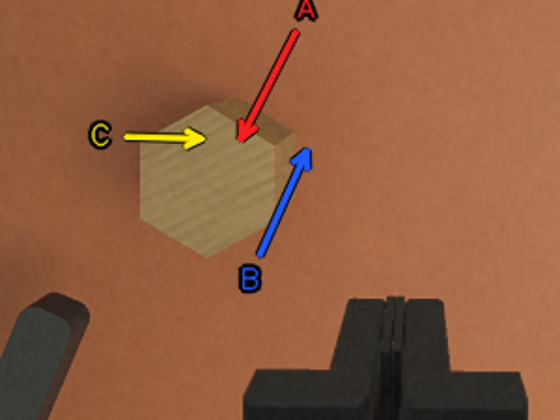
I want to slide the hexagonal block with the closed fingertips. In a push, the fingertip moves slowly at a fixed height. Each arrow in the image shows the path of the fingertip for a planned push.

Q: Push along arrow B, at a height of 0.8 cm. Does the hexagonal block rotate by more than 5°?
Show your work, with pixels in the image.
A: The push goes from [260, 254] to [306, 151].
In the image, it goes mostly up.
The center of mass is at [223, 172]. Projected to the push's height, it's at [232, 166].
The push's line passes right of the center of mass.
Pushing up, right of the center of mass, turns it counterclockwise.
Answer: Yes
